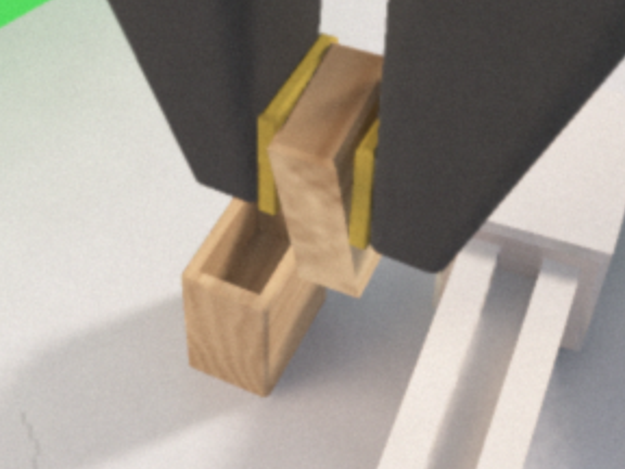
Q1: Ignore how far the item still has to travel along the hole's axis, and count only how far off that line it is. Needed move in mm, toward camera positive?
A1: -6.8 mm

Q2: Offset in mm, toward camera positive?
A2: 6.8 mm

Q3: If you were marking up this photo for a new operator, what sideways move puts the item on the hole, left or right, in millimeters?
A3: Left, 12.1 mm

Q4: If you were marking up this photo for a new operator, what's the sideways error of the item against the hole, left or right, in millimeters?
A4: Right, 12.1 mm

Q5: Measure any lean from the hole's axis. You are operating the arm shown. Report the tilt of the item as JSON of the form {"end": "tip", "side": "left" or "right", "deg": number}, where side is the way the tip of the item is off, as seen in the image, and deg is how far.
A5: {"end": "tip", "side": "right", "deg": 8.2}

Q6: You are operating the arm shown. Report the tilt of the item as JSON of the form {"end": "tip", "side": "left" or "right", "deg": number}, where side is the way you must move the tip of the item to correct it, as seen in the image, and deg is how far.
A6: {"end": "tip", "side": "left", "deg": 8.2}

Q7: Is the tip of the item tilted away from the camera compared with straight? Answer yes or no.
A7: yes

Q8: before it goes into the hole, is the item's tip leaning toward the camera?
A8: no

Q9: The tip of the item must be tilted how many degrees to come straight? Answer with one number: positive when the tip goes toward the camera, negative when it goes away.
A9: +6.6°
